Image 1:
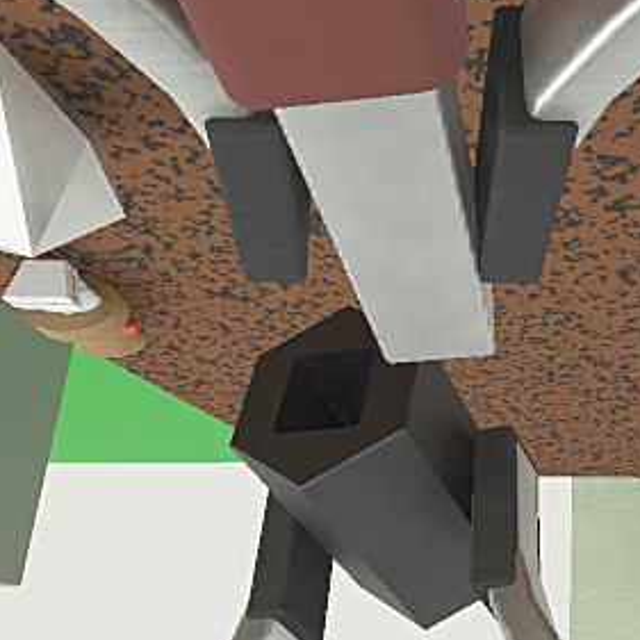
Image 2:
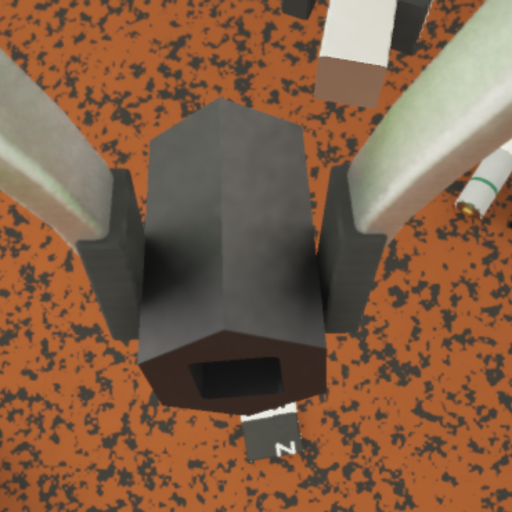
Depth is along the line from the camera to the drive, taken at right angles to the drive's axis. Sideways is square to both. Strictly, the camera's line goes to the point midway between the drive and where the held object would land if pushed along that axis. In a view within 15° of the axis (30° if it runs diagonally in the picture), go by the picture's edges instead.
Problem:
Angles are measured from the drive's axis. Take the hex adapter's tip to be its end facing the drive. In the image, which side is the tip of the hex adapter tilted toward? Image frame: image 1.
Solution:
Left
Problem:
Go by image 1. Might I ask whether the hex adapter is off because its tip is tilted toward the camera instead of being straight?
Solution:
No
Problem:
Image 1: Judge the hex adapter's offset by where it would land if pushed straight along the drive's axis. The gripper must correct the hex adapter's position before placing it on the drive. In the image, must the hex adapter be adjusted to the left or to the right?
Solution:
To the right
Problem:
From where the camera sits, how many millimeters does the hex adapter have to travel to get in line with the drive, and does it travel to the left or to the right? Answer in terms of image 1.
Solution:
17 mm, to the right
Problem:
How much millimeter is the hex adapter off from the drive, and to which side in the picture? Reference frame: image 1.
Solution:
17 mm to the left
